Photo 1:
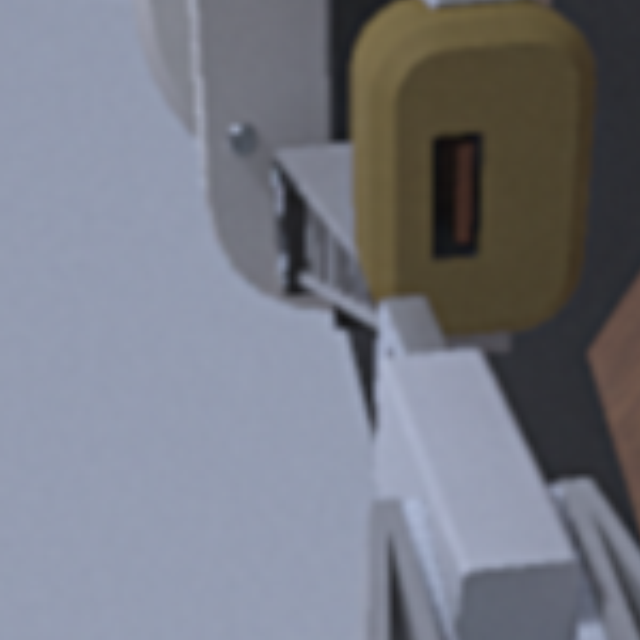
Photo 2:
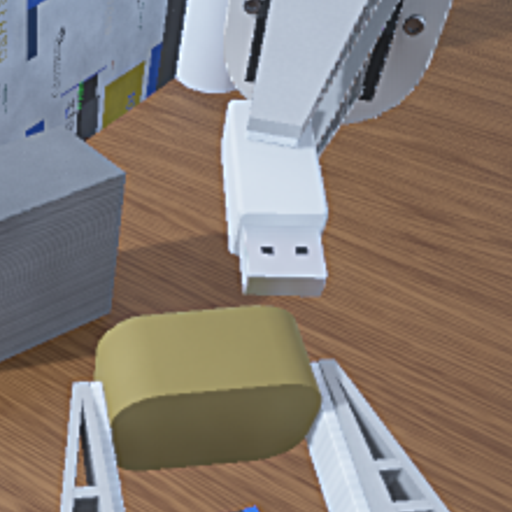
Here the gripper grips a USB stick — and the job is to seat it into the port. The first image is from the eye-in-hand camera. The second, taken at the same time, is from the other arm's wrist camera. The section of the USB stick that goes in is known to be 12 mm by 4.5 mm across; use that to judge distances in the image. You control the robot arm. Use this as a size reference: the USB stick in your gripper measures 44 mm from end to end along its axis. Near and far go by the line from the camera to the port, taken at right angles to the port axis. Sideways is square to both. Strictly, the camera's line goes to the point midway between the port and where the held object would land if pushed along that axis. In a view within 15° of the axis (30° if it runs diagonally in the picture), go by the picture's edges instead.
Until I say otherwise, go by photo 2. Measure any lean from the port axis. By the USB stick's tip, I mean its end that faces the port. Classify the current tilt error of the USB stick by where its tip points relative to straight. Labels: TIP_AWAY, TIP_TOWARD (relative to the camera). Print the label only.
TIP_TOWARD

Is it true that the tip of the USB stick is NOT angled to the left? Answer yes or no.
no

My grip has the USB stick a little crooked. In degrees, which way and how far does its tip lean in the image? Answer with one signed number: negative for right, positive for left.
8°

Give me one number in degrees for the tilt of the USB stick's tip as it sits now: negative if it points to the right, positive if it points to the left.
+8°

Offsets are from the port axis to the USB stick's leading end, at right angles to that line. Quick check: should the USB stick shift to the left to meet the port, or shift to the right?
It should shift to the left.

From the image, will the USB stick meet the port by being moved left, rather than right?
Yes

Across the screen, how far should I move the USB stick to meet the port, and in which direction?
15.2 mm to the left
